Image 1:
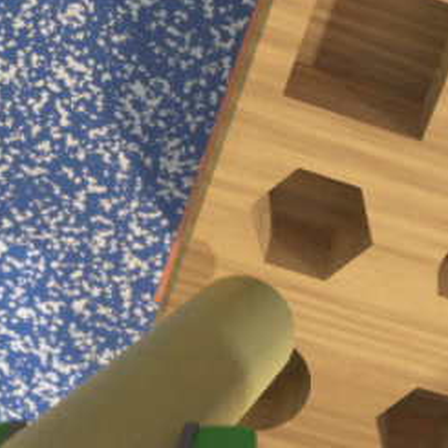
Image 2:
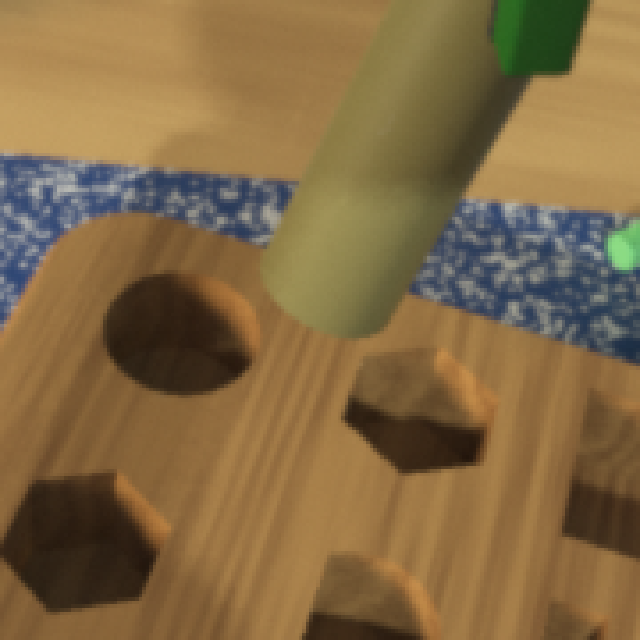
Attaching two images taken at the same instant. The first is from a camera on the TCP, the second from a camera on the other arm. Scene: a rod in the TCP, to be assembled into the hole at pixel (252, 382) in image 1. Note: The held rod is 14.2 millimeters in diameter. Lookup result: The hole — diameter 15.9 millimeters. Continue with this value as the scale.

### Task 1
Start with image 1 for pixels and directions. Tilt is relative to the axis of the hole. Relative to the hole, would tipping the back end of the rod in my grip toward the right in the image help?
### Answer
Yes
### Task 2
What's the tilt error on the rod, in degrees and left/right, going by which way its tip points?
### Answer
13° right
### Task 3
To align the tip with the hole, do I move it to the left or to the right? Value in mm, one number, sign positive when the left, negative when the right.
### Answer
-3
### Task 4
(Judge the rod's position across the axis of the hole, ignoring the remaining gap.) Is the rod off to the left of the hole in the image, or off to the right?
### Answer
It's off to the left.
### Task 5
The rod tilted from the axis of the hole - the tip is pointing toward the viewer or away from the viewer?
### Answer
Away
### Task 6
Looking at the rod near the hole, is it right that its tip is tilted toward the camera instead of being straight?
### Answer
No
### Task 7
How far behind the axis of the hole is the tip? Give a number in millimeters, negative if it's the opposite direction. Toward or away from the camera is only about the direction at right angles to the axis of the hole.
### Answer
-13
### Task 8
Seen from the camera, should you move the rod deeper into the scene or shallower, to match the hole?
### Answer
Deeper
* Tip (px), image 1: (240, 330)
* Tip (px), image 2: (326, 287)
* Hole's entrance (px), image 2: (182, 331)
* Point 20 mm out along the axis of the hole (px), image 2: (199, 195)
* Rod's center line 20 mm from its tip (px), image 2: (412, 129)
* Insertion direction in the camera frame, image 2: [-0.17, 0.67, 0.72]
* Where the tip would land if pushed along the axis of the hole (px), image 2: (314, 338)
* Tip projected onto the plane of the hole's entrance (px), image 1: (250, 295)
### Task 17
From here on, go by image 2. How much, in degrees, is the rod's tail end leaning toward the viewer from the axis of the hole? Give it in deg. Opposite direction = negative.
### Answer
-12
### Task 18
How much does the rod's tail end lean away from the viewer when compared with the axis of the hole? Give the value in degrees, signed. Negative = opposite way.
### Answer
12
